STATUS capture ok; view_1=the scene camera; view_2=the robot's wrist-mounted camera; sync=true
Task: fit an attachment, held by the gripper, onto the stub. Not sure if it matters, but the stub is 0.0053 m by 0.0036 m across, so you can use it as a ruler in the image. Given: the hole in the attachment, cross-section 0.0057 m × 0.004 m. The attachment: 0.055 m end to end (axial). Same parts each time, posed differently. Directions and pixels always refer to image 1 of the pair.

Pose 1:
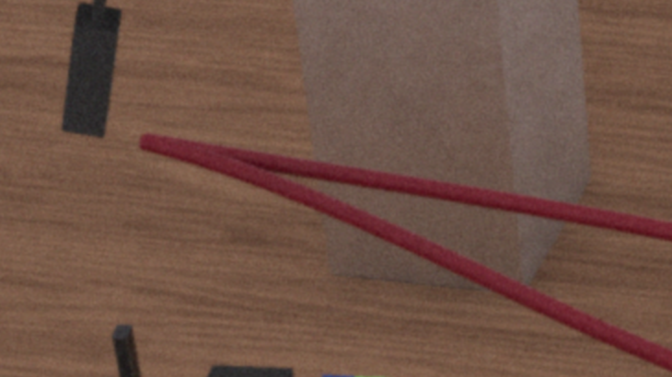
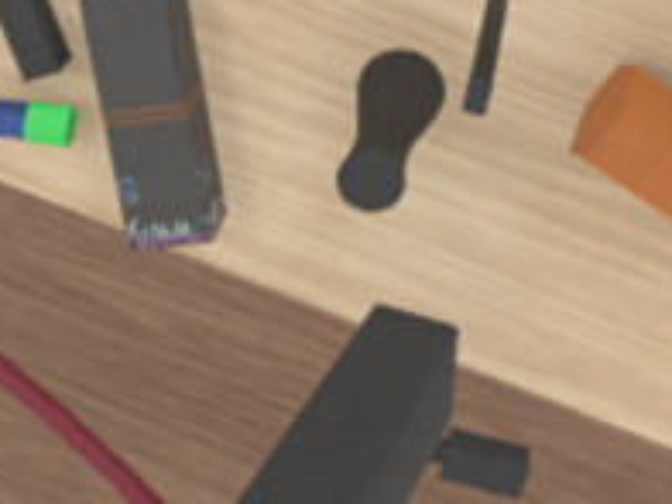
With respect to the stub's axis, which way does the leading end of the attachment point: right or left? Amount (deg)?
15° left

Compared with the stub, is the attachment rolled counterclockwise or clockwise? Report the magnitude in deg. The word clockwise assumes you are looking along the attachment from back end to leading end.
9° counterclockwise

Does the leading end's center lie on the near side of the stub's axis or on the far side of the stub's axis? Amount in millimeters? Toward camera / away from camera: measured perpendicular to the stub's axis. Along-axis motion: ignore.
2.2 mm to the near side
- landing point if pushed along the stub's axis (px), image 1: [123, 336]
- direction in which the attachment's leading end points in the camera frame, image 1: [-0.19, 0.80, 0.57]
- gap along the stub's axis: 52.1 mm

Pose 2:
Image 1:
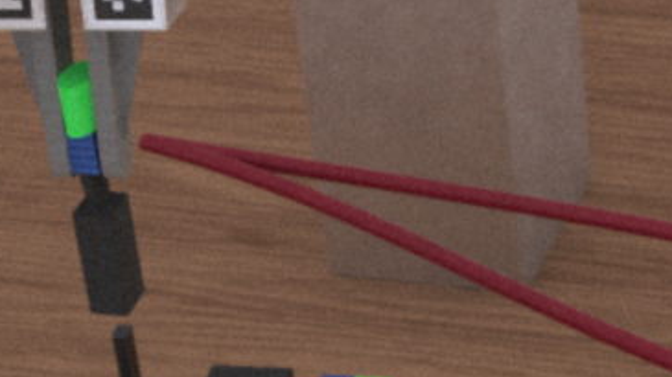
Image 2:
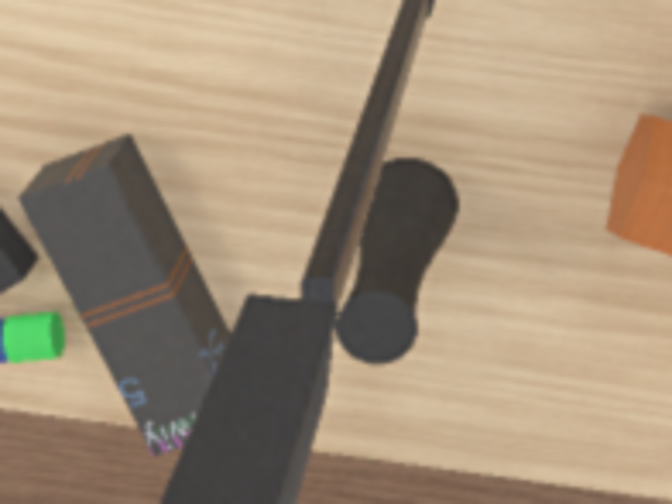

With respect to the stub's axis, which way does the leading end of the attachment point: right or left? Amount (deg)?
0°

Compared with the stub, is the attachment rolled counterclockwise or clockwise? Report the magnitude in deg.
8° clockwise

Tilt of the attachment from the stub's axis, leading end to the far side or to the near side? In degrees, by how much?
0°

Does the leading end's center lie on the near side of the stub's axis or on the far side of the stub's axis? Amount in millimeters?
2.0 mm to the near side
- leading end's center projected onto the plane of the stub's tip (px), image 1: [124, 335]
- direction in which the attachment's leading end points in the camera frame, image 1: [0.08, 0.81, 0.59]
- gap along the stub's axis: 8.4 mm

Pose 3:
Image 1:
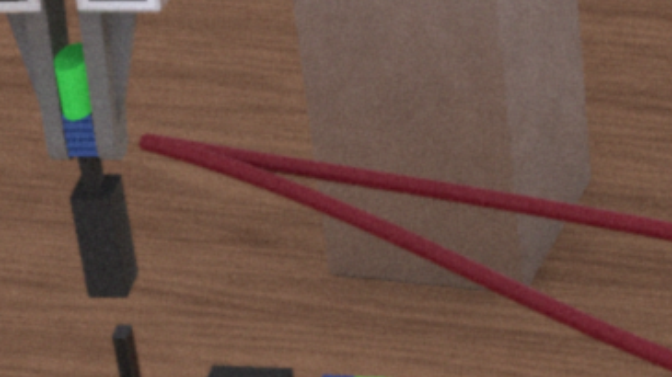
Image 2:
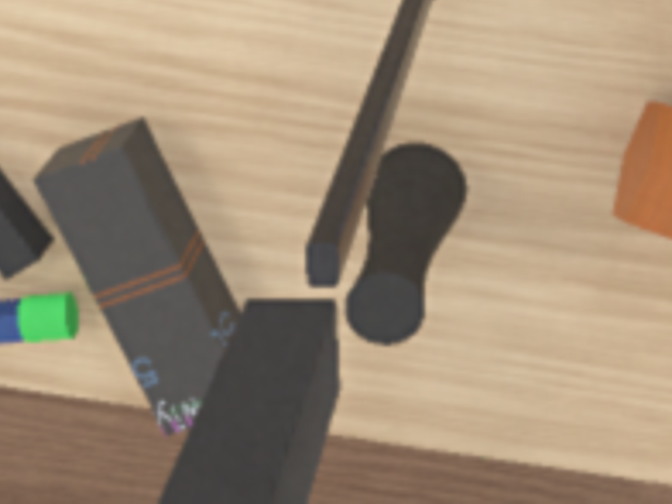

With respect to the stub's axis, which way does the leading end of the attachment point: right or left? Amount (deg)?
0°

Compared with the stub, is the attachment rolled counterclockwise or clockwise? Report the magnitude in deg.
0°

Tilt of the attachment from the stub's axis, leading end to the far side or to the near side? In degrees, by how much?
0°

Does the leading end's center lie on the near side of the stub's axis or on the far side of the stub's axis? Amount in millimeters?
0.0 mm
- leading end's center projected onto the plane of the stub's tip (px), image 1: [121, 331]
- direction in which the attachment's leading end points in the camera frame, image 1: [0.08, 0.81, 0.59]
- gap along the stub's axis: 11.6 mm
